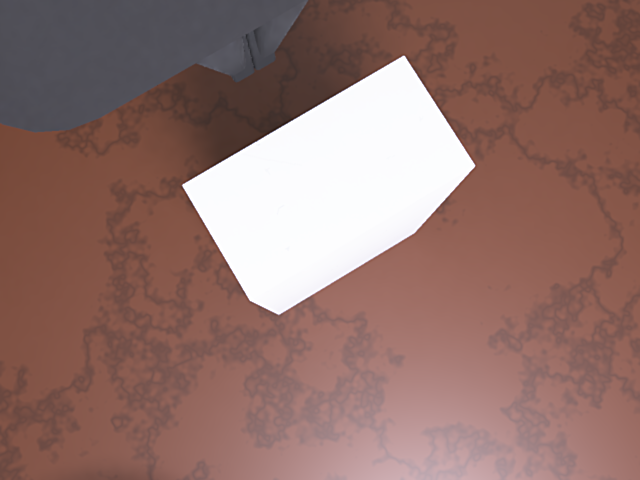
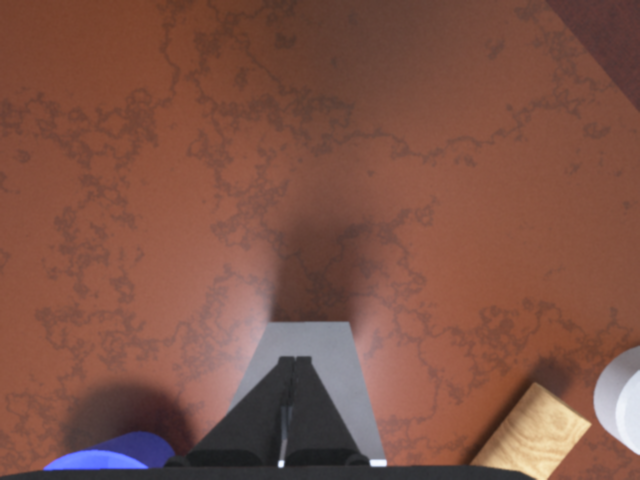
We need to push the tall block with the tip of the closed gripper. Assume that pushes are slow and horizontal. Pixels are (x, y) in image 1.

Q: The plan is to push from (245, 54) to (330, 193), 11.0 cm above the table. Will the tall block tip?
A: Yes

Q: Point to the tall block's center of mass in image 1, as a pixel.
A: (327, 215)
